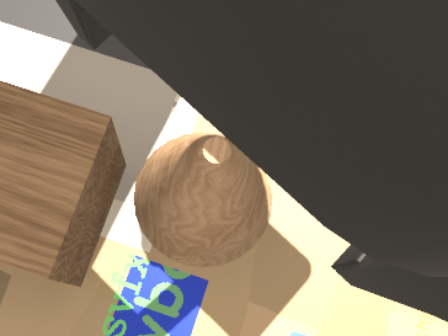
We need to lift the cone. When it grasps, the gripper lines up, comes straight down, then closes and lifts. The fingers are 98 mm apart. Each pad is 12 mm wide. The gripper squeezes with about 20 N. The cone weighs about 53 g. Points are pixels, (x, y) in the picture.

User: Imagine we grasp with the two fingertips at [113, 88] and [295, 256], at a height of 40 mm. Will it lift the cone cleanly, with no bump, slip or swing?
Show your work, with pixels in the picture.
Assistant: Way in: clear.
The fingers overlap it by 26 mm from their tips.
Width at the pads: 31 mm
Once gripped, the pads press on it about 25° from head-on.
Weight: about 53 g
Center of mass: [206, 187], 2 mm horizontally from the middle of where it's gripped
The pads can hold that.
Answer: Yes
